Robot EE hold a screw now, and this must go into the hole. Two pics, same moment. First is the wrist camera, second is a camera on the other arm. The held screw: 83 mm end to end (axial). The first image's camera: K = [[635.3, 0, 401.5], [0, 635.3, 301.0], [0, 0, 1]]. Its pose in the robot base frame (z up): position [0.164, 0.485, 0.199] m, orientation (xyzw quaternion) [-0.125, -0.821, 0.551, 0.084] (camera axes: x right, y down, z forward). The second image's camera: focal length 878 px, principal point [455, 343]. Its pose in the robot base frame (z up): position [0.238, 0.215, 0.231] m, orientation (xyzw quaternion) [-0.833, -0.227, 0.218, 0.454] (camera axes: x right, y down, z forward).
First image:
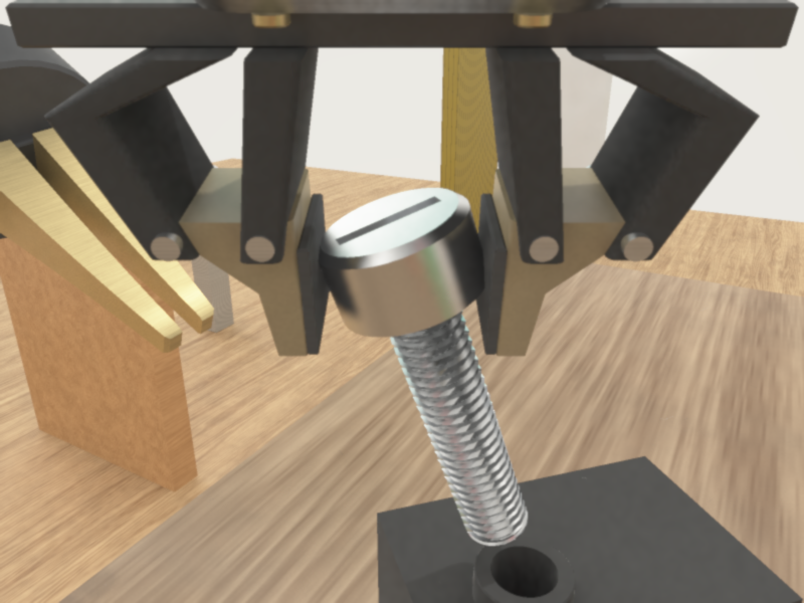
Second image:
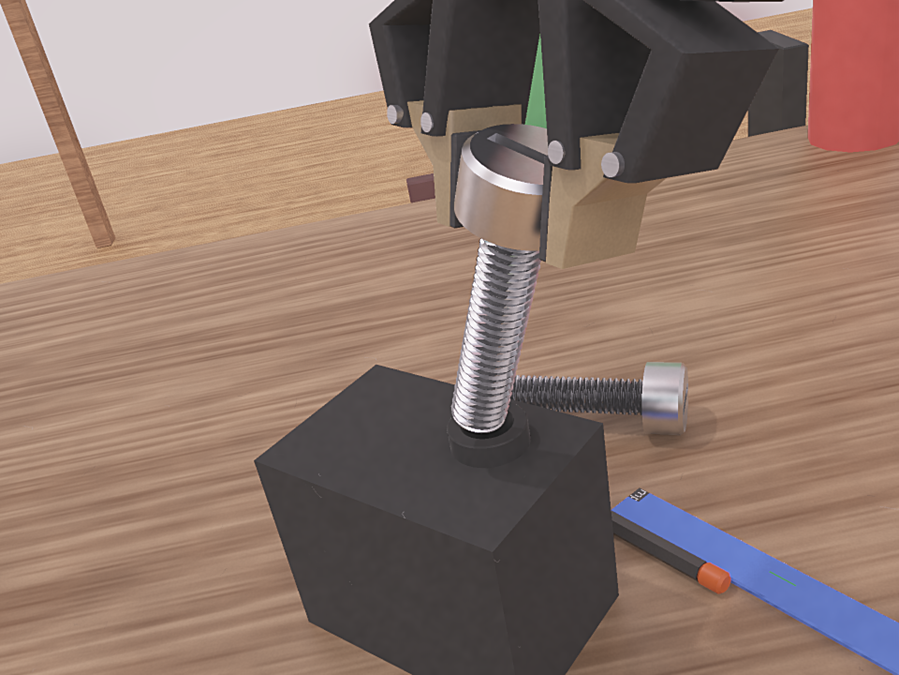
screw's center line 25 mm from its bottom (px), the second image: [491, 348]
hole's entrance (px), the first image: [524, 570]
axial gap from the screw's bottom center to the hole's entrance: 9 mm
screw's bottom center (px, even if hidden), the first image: [497, 521]
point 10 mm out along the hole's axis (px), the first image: [527, 538]
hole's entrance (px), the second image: [486, 422]
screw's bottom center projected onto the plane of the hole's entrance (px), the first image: [495, 550]
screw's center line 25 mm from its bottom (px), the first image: [470, 447]
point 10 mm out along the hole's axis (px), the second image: [482, 394]
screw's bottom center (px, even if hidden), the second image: [478, 414]

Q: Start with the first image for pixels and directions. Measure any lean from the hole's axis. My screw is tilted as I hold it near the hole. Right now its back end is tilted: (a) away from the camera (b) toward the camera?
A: b

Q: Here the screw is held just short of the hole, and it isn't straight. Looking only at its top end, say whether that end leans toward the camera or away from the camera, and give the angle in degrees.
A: Toward the camera, 10°

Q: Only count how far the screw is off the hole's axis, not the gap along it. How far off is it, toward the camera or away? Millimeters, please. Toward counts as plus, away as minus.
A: -5 mm
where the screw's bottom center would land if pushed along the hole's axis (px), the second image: [482, 440]

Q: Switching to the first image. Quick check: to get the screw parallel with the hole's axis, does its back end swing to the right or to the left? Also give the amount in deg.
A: right, 16 degrees

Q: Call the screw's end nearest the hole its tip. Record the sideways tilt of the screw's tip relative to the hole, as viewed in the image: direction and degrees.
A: Right, 16°

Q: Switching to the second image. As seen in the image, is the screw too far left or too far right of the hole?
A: Too far left
